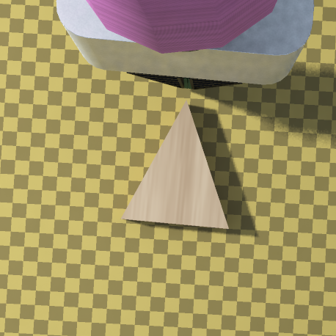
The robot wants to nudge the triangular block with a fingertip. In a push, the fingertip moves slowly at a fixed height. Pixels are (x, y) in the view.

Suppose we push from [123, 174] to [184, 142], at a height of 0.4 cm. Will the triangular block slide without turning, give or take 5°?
No.
